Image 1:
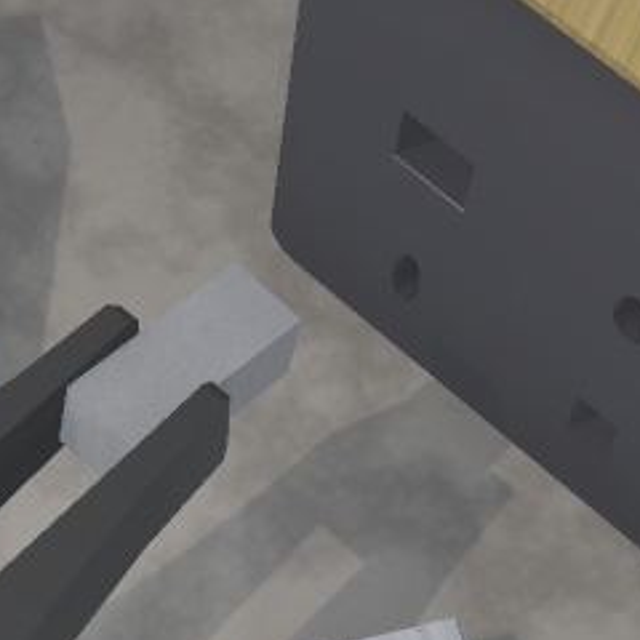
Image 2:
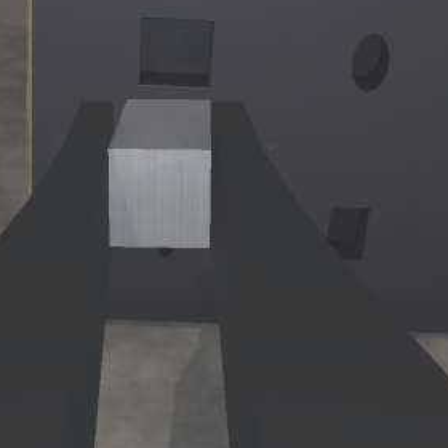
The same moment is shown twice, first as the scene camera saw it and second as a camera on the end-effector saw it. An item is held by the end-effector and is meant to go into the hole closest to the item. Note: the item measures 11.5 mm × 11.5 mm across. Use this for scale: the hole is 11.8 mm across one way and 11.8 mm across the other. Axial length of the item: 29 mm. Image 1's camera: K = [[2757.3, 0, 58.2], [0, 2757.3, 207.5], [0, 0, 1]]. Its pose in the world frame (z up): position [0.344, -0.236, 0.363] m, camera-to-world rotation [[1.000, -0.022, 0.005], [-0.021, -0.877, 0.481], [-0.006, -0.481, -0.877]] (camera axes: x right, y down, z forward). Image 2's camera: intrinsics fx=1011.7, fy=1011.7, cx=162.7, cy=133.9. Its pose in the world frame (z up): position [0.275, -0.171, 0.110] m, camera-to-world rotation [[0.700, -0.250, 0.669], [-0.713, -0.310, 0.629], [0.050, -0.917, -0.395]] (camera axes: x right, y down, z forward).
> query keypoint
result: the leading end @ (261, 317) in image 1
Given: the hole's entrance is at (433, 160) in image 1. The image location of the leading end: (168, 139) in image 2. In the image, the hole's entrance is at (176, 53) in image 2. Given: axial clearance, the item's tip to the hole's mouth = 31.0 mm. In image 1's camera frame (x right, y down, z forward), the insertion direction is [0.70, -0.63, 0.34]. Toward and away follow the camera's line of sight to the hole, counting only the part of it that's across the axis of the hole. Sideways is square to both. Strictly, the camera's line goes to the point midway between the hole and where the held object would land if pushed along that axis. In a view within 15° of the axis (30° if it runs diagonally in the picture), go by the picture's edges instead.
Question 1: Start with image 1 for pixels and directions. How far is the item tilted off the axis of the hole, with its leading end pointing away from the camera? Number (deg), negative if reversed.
9
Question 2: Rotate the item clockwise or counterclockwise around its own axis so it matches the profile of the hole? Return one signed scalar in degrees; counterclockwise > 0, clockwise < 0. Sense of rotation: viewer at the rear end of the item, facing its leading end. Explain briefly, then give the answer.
Across its leading end, its midline runs from (229, 289) to (294, 346)
Matched to the hole, that would run from (229, 287) to (294, 347)
So it's rolled about 3° counterclockwise
Answer: -3
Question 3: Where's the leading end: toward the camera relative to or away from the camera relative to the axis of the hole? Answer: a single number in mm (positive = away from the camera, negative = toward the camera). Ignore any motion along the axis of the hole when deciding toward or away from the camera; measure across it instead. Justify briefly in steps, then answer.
Image 1: leading end at (261, 317), hole at (433, 160)
Image 2: leading end at (168, 139), hole at (176, 53)
Let g be the gap along the axis, d the offset away from image 1's camera, and s the offset downward in image 1
s ≈ -0.6 mm
In image 1 it looks 28.9 mm out along the axis: 0.9 g + 0.44 d = 28.9
In image 2 it looks 12.0 mm out along the axis: 0.32 g + 0.88 d + 0.34 s = 12.0
Solving: g = 30.8 mm, d = 2.7 mm
Answer: 2.7
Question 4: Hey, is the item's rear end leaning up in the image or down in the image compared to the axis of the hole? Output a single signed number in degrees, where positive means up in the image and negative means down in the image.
6
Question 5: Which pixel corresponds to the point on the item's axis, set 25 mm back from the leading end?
(119, 425)
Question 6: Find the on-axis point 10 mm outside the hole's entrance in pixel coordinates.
(381, 209)
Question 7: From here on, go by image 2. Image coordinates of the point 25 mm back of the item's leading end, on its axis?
(160, 188)
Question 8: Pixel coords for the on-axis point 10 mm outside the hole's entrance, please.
(176, 74)
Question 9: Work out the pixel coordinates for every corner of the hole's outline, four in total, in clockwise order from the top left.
(142, 18), (213, 21), (208, 88), (139, 84)
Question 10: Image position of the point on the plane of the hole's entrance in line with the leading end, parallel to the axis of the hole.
(167, 66)
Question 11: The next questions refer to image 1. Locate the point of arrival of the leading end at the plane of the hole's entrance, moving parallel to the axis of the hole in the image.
(423, 163)
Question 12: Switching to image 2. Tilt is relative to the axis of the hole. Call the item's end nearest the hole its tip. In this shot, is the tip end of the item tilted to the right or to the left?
It's tilted to the right.
